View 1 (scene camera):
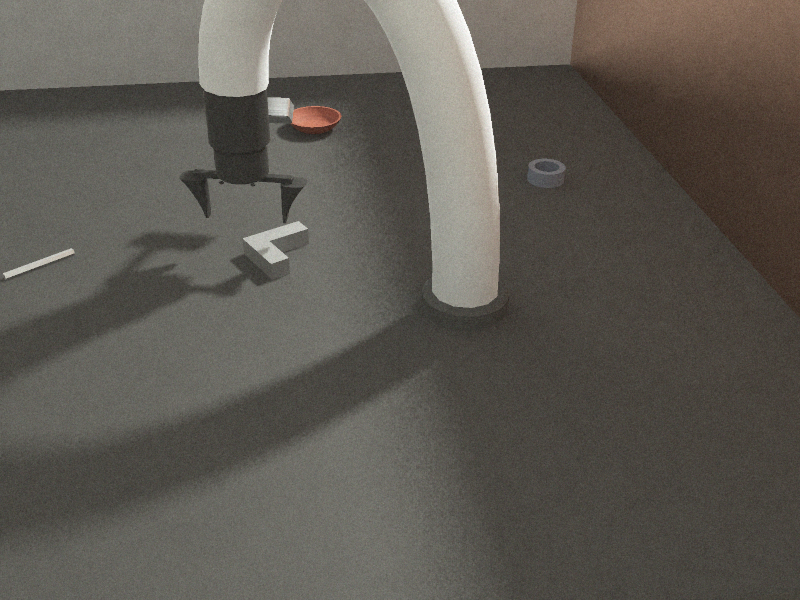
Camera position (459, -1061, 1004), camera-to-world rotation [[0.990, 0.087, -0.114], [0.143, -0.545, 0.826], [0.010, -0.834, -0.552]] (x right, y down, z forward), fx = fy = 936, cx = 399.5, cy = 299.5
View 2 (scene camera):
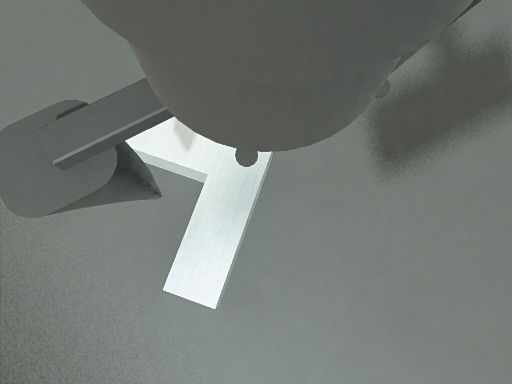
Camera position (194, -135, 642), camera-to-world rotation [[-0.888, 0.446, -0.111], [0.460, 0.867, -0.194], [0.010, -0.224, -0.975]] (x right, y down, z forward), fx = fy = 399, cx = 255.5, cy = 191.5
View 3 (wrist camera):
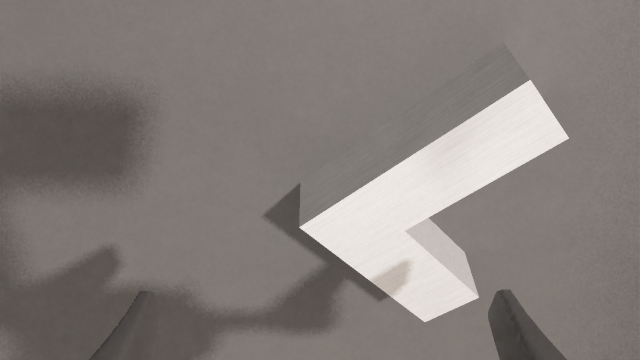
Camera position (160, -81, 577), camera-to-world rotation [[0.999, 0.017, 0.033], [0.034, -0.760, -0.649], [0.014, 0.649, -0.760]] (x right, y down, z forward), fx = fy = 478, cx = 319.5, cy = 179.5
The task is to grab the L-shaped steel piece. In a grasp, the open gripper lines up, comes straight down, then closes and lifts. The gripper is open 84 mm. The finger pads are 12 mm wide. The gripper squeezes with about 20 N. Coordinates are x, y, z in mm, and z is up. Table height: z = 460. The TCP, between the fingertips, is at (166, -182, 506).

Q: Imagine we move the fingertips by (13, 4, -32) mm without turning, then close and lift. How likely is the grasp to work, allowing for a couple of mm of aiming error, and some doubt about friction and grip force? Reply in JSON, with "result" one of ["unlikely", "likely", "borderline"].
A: {"result": "borderline"}

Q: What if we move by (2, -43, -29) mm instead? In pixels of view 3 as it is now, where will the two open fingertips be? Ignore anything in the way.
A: (205, 306) and (442, 305)

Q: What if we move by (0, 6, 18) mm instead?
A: (131, 359) and (524, 356)
